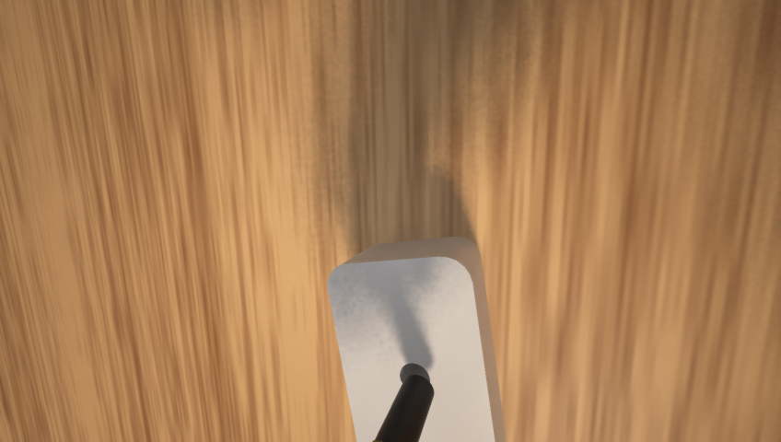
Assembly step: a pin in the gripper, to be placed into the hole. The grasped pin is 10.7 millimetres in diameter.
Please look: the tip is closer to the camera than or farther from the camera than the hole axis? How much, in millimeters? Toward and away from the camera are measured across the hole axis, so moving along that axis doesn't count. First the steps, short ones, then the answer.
Tip at (418, 389), hole at (414, 377)
Gap along the axis ≈ 7.9 mm
Pushed straight in, it lands at (423, 375)
Its miss has a component of 6.5 px closer to the camera
Scale that way ≈ 2.43 px/mm
Offset = 6.5 / 2.43 = 2.7 mm
Final answer: closer, 2.7 mm
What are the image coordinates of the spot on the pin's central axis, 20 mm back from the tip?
(399, 436)
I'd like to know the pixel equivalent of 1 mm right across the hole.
2.9
